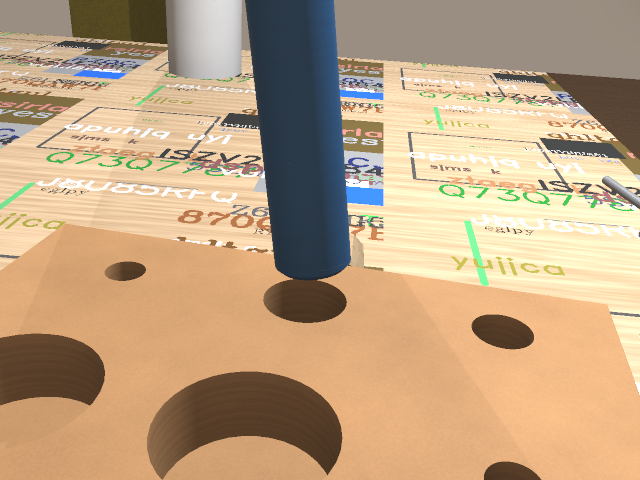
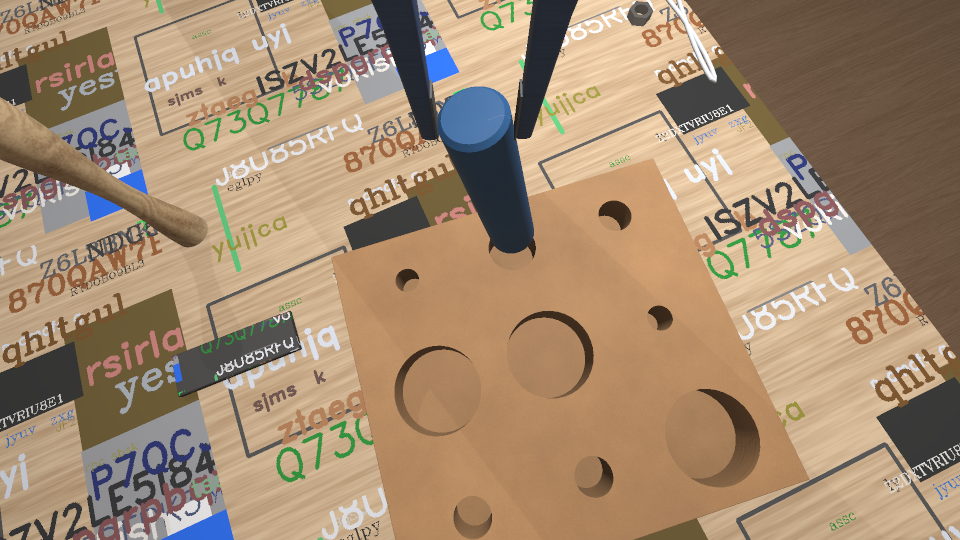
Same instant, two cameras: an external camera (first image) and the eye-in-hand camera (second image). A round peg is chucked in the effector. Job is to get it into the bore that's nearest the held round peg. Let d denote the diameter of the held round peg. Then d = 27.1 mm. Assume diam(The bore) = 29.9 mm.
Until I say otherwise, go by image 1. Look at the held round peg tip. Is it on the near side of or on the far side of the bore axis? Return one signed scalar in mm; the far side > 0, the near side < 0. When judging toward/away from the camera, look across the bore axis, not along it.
+4.9

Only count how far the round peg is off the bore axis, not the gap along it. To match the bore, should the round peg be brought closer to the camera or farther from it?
Closer

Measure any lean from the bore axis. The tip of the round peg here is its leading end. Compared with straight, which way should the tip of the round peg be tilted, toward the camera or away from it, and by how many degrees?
Away from the camera, 4°

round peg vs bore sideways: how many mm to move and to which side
2.3 mm, left

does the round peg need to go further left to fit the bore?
yes

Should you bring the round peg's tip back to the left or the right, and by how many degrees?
The left, 8°
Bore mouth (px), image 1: [305, 299]
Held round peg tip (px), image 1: [313, 266]
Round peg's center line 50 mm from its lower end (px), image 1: [300, 127]
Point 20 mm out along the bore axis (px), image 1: [307, 249]
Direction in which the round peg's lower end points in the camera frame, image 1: [0.08, 0.93, 0.37]
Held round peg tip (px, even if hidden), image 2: [512, 233]
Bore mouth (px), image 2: [512, 247]
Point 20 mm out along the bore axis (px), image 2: [513, 236]
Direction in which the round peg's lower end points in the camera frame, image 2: [0.20, 0.28, 0.94]
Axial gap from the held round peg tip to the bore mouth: 11.0 mm
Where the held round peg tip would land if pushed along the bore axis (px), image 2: [511, 239]
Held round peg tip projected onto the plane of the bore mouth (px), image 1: [311, 292]
